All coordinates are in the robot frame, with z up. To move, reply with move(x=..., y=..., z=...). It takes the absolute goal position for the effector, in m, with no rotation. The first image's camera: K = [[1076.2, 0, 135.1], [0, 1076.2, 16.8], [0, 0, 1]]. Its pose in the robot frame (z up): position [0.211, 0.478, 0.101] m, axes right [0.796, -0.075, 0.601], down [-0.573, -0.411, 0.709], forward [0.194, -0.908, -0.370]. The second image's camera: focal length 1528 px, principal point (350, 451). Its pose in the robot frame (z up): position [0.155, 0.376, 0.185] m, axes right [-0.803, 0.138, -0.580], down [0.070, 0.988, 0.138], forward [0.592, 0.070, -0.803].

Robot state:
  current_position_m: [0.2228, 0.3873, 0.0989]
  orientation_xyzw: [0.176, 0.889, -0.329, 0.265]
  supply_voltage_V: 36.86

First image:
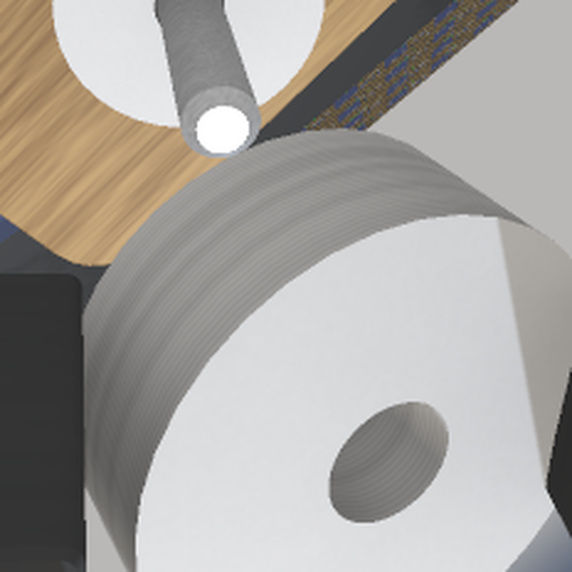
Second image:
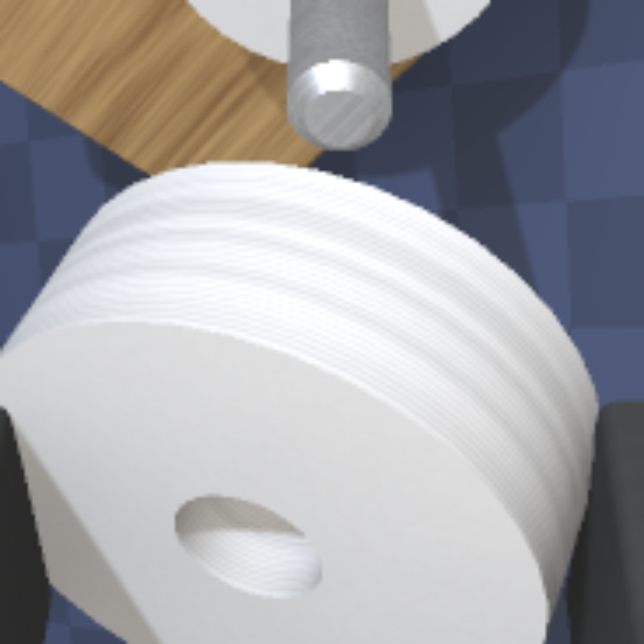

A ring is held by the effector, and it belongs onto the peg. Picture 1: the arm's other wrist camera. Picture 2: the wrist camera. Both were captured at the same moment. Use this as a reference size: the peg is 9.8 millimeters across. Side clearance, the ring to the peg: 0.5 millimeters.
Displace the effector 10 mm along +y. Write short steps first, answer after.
Now at [0.2228, 0.3873, 0.0989]
Move by [0.0000, 0.0100, 0.0000]
x: 0.2228 + 0.0000 = 0.2228
y: 0.3873 + 0.0100 = 0.3973
z: 0.0989 + 0.0000 = 0.0989
=> move(x=0.2228, y=0.3973, z=0.0989)
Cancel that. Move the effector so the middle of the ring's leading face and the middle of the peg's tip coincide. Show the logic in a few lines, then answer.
Now at [0.2228, 0.3873, 0.0989]
Move by [0.0130, -0.0234, -0.0250]
x: 0.2228 + 0.0130 = 0.2358
y: 0.3873 - 0.0234 = 0.3639
z: 0.0989 - 0.0250 = 0.0739
=> move(x=0.2358, y=0.3639, z=0.0739)
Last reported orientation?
[0.176, 0.889, -0.329, 0.265]
